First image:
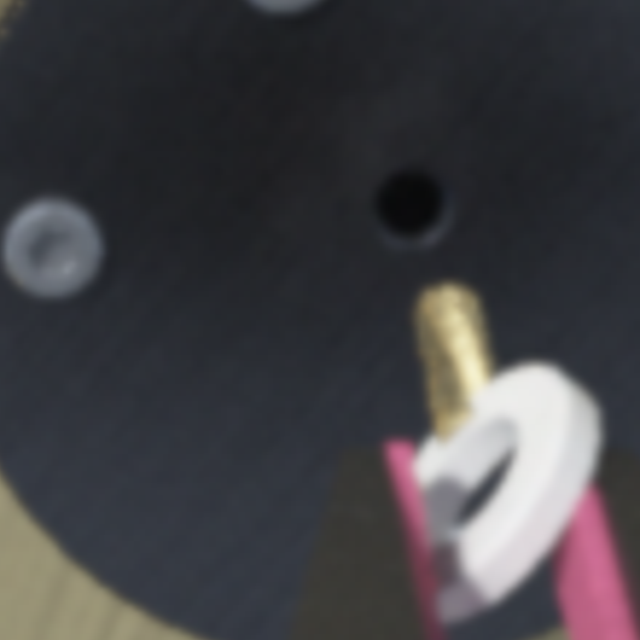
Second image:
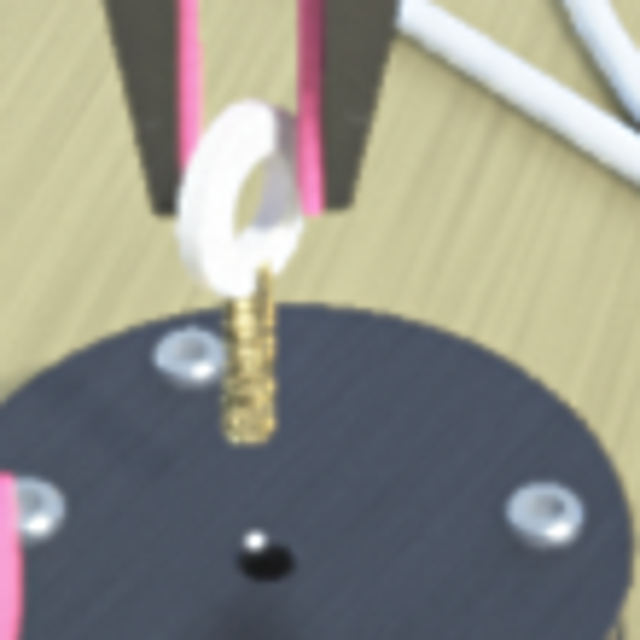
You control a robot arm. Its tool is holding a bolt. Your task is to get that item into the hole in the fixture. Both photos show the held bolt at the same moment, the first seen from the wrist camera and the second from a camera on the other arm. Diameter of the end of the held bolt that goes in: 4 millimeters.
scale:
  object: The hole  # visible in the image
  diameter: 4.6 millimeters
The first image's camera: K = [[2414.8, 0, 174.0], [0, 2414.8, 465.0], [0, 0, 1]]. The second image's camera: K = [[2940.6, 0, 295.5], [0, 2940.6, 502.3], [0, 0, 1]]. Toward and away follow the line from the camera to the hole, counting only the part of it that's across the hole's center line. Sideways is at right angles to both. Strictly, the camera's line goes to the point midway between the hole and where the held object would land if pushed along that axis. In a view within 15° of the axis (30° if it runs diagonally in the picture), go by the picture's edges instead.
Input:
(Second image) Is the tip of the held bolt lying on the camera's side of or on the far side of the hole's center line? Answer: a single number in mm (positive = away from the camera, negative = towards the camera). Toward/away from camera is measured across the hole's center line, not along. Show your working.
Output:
The second image: tip at (248, 430), hole at (267, 558)
The first image: tip at (447, 312), hole at (411, 207)
Let g be the gap along the axis, d the offset away from the second image's camera, and s the offset to the right in the second image
s ≈ -1.4 mm
In the second image it looks 10.3 mm out along the axis: 0.72 g + 0.7 d = 10.3
In the first image it looks 6.7 mm out along the axis: 0.28 g + 0.85 d - 0.45 s = 6.7
Solving: g = 10.8 mm, d = 3.6 mm
So: 3.6
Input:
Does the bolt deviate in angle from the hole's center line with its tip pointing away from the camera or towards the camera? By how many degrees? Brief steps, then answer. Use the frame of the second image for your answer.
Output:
If it were straight, the bolt would be seen about 48° from end-on
It's seen about 59° from end-on
Its rear end leans 59 - 48 = 11° away from the camera, so its tip points towards the camera
So: towards, 11°
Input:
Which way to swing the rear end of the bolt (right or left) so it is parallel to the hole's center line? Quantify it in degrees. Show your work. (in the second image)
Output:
Tip at (248, 430)
20 mm back along its center line: (247, 207)
If it were straight, that would be at (246, 233)
The difference has a component of 1.2 px right
At about 13.12 px/mm, that's 1.2 / 13.12 = 0.1 mm
Its rear end leans asin(0.1 / 20) = 0° that way
So: 0°
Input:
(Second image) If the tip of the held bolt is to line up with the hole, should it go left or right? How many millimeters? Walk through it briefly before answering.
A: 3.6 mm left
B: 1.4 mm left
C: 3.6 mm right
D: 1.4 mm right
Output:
Tip at (248, 430), hole at (267, 558)
Gap along the axis ≈ 10.7 mm
Pushed straight in, it lands at (249, 527)
Its miss has a component of 17.2 px left
Scale that way ≈ 12.14 px/mm
Offset = 17.2 / 12.14 = 1.4 mm
So: D
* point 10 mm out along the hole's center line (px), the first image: (429, 249)
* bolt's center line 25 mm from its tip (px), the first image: (493, 535)
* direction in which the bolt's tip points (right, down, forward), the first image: [0.00, -0.52, 0.85]
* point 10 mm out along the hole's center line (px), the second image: (266, 468)
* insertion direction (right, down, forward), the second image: [0.00, 0.73, 0.68]
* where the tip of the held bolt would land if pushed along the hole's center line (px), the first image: (427, 263)
